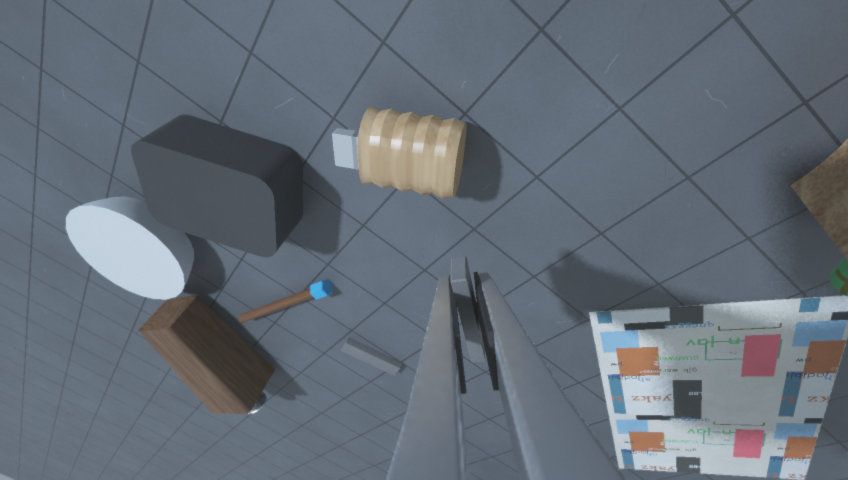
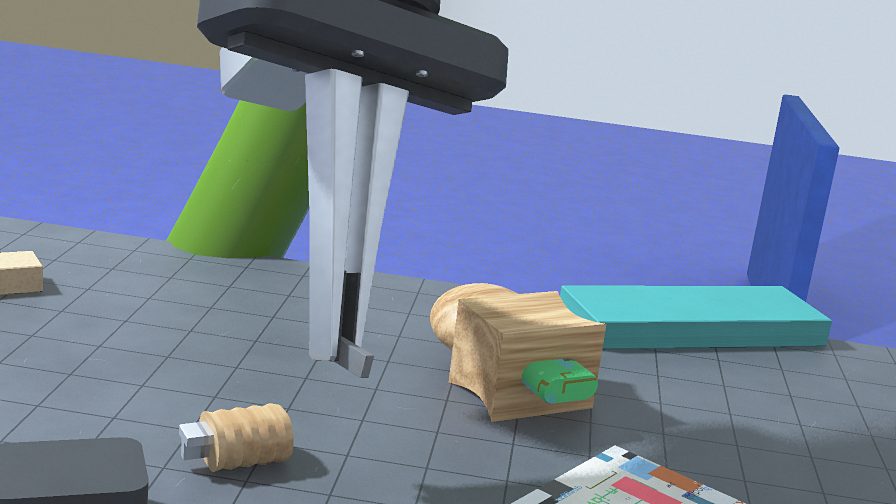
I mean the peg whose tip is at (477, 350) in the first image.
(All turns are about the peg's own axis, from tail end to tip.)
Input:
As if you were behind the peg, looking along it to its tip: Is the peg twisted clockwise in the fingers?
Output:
Yes
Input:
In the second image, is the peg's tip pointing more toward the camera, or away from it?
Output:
Toward
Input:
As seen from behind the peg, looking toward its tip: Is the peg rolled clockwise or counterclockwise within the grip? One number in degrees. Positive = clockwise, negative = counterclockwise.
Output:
4.5
